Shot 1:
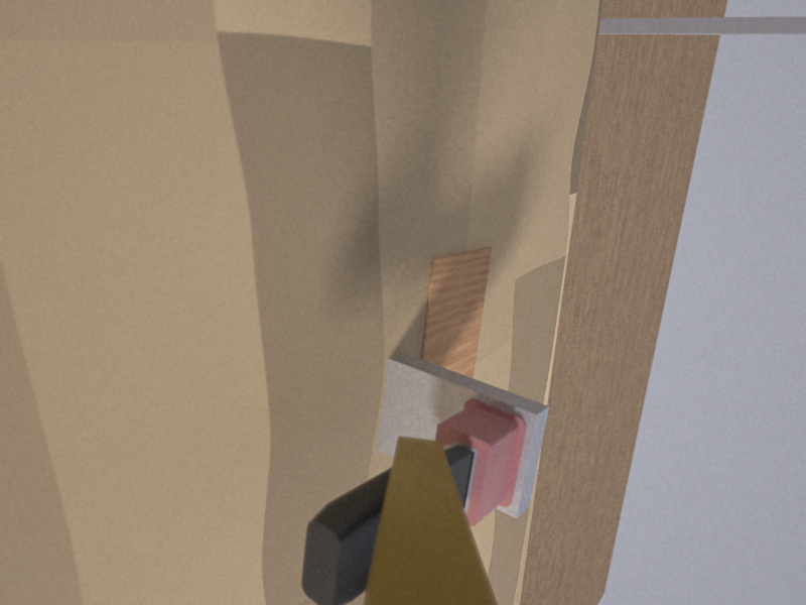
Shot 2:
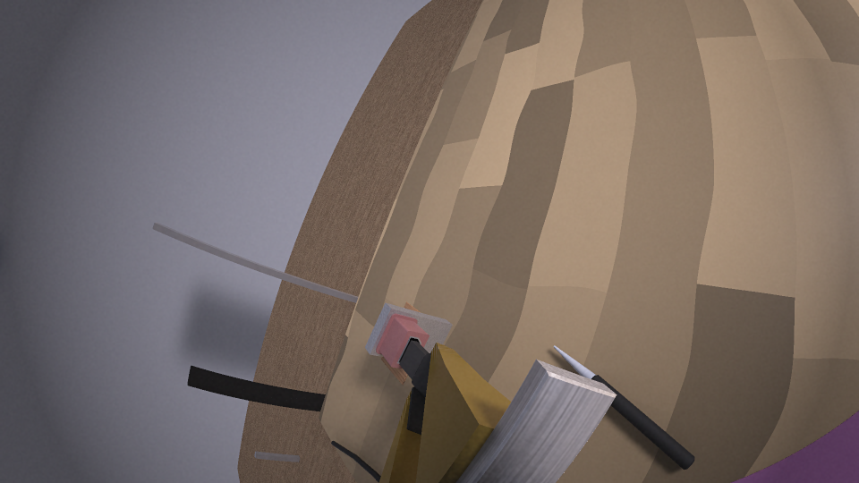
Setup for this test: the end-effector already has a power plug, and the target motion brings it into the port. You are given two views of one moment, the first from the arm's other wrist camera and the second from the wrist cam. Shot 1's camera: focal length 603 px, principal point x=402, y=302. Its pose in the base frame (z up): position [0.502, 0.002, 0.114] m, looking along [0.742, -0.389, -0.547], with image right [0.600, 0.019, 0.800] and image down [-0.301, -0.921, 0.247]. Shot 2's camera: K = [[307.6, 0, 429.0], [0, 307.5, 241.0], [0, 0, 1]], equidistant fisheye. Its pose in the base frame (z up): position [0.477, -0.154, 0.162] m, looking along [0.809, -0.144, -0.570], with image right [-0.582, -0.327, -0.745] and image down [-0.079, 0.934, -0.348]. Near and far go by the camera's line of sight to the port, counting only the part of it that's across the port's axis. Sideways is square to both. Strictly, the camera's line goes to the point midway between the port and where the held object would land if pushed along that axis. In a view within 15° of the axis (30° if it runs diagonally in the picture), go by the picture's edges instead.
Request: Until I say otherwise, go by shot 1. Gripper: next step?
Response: Move the power plug 0.09 cm farther from the camera. Then slide it straight in.
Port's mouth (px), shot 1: x=456, y=474
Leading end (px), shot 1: x=455, y=473
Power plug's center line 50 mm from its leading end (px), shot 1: x=338, y=552
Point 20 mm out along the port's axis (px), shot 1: x=417, y=502
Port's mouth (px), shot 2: x=410, y=351
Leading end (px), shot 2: x=410, y=353
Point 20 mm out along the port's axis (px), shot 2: x=426, y=368
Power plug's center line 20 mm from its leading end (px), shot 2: x=426, y=371
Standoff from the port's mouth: 0.11 cm
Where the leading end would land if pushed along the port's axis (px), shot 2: x=409, y=352
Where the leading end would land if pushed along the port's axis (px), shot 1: x=457, y=472
